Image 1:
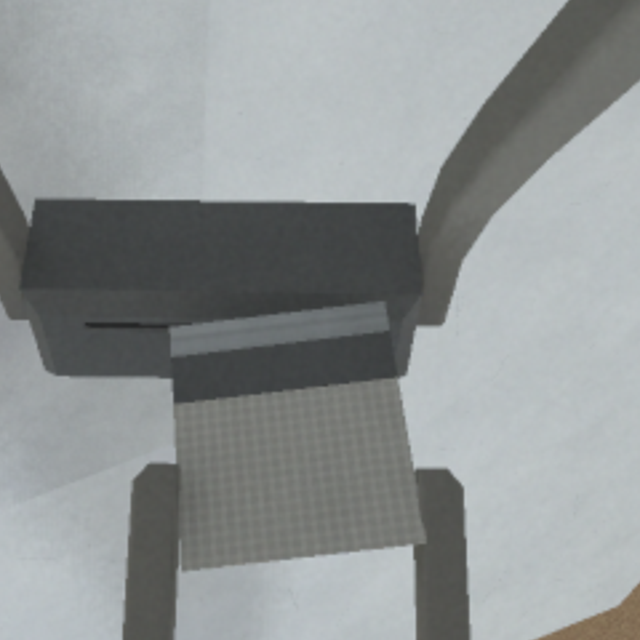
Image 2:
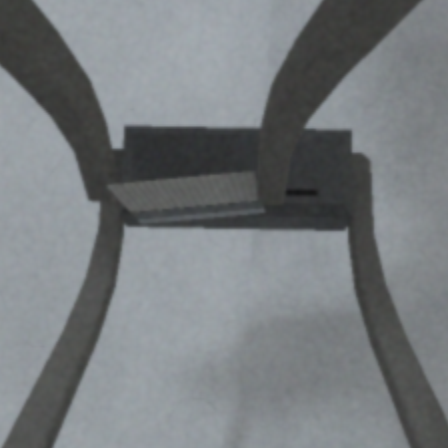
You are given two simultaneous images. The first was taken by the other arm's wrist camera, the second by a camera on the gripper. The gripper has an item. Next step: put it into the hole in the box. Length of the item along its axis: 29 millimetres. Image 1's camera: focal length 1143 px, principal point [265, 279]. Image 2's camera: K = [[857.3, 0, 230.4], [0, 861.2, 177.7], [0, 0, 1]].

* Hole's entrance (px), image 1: [191, 328]
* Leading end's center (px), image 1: [277, 315]
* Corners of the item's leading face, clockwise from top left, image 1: [173, 326], [380, 301], [380, 304], [174, 329]
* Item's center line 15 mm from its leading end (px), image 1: [290, 432]
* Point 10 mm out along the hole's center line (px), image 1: [186, 401]
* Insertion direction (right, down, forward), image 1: [0.02, -0.82, 0.58]
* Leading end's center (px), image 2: [202, 216]
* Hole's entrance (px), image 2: [254, 191]
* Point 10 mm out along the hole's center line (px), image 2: [256, 179]
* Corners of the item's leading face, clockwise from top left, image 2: [143, 220], [262, 210], [262, 213], [143, 223]
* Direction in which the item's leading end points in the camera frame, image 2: [0.10, 0.26, 0.96]
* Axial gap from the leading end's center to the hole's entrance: 2 mm
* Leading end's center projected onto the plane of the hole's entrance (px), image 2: [203, 218]
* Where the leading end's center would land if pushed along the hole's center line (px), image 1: [277, 302]

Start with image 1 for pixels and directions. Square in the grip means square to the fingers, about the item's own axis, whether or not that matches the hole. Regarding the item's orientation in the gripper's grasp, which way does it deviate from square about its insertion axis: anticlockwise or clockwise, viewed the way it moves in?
Anticlockwise

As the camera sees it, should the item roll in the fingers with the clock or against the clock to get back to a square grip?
with the clock

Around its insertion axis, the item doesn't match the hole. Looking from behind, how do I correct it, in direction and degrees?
Clockwise by 5°

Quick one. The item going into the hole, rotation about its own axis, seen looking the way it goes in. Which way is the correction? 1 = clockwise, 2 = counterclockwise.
1

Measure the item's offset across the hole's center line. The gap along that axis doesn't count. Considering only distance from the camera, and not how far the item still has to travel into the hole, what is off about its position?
It is too close to the camera

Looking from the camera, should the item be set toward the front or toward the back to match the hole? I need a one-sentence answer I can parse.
It should be set toward the back.

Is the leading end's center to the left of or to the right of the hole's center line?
Right

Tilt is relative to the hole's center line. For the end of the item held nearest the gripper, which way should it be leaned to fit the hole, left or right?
left

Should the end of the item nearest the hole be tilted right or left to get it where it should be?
right
